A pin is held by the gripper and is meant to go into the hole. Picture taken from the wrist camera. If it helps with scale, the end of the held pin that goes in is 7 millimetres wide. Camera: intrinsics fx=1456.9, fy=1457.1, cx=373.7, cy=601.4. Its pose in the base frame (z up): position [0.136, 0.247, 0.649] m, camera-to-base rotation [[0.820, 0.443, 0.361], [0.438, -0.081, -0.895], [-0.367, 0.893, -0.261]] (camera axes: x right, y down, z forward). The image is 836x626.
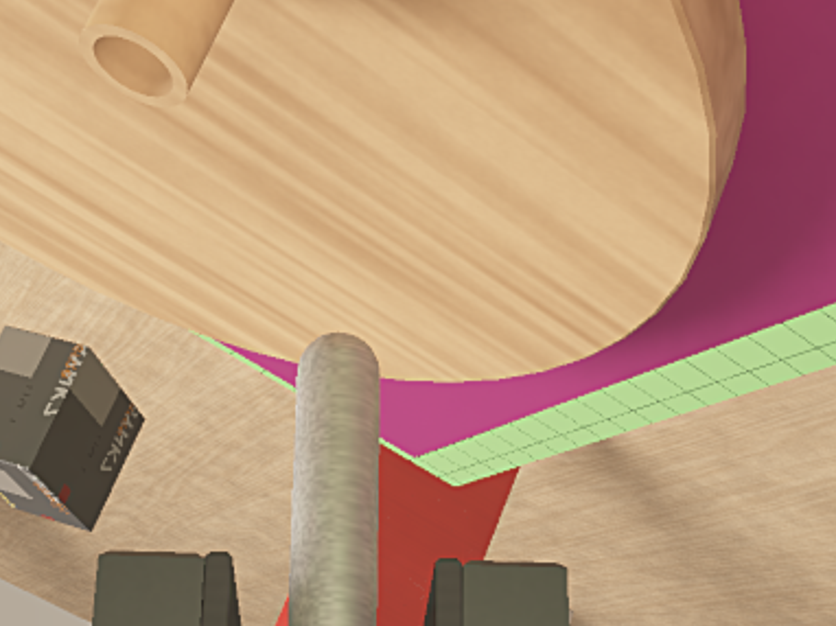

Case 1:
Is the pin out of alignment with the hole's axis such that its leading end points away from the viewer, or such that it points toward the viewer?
Away

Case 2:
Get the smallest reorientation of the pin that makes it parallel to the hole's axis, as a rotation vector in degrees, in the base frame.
[15, -15, 0]

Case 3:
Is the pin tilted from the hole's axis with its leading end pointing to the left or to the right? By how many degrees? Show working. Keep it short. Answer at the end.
Leading end at [339, 339]
20 mm back along its center line: [333, 555]
If it were straight, that would be at [247, 547]
The difference has a component of 75.3 px to the right
At about 12.37 px/mm, that's 75.3 / 12.37 = 6.1 mm
Its back end leans asin(6.1 / 20) = 18° that way, so its leading end points to the left
Answer: Left, 18°

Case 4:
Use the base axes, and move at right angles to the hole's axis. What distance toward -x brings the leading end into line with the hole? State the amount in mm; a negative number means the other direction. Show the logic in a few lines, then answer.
Move to the right ≈ -25.1 mm, along [0.98, 0.18, 0.00]
Move away from the viewer ≈ 1.3 mm, along [0.18, -0.98, 0.00]
x: -25.1 × 0.98 + 1.3 × 0.18 = -24.4 mm
Answer: 24.4

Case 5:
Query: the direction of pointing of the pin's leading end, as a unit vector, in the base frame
[-0.26, -0.25, -0.93]
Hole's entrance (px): [133, 67]
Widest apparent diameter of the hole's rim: 91 px
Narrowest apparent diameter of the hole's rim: 43 px
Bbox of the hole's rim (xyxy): [93, 35, 173, 96]
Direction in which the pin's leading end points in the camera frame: [0.01, -0.93, 0.38]
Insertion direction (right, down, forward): [0.37, -0.89, 0.26]
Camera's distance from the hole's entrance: 13.3 cm
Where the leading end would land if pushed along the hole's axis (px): [399, 202]
